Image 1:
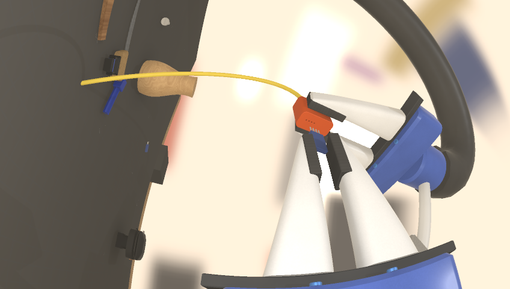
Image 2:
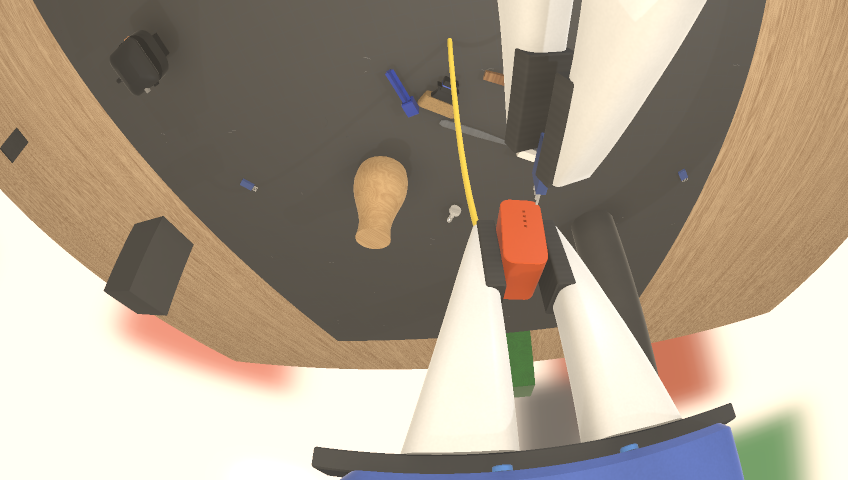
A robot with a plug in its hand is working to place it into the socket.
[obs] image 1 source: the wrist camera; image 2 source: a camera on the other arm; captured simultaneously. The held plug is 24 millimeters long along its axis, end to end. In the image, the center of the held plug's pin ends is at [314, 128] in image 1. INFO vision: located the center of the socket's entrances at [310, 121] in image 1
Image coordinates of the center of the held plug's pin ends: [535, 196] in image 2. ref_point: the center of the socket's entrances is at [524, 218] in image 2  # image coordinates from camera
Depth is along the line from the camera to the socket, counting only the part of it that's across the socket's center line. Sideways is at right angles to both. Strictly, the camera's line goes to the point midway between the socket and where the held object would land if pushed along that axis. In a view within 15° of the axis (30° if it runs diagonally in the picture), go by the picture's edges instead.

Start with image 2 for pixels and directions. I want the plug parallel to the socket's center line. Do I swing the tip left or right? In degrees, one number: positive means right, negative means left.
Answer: 0
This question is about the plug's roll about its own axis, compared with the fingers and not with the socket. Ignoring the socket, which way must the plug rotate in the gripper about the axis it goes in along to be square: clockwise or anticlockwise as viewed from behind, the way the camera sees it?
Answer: anticlockwise
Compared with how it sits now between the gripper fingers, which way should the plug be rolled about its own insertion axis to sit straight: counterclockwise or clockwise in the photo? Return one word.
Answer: counterclockwise
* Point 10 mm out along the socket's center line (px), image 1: [312, 129]
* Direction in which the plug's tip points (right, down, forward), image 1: [0.03, -0.67, 0.75]
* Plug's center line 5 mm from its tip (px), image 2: [538, 186]
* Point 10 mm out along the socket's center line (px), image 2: [529, 199]
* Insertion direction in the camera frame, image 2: [0.04, 0.64, 0.76]
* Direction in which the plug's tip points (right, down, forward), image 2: [0.04, 0.64, 0.77]
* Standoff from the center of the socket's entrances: 11.6 mm
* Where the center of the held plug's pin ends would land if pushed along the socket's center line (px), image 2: [529, 218]
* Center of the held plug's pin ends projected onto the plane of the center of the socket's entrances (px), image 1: [311, 120]
